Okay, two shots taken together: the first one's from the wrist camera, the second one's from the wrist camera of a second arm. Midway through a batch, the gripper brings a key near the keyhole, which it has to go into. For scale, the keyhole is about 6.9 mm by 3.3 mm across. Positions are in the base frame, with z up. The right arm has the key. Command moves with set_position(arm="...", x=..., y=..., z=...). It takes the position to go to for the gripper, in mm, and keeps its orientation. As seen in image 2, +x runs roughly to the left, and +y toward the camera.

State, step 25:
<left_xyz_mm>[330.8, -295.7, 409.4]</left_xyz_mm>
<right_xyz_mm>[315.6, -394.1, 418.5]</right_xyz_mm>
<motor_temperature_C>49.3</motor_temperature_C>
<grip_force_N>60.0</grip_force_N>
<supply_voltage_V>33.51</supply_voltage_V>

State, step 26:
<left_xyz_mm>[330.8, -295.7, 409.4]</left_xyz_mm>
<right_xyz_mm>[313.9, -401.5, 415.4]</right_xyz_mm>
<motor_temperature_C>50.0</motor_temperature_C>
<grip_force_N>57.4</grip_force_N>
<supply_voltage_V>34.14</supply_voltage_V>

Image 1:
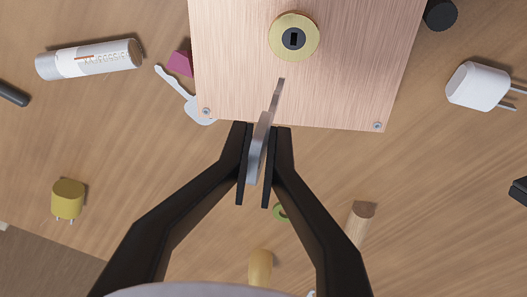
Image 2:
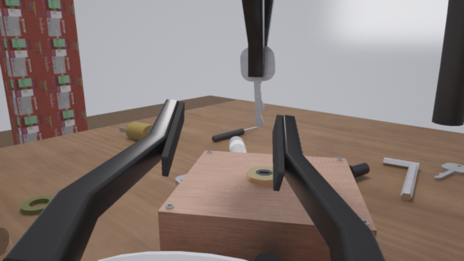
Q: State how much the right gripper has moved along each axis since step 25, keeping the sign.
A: [-1.7, -7.4, -3.1]
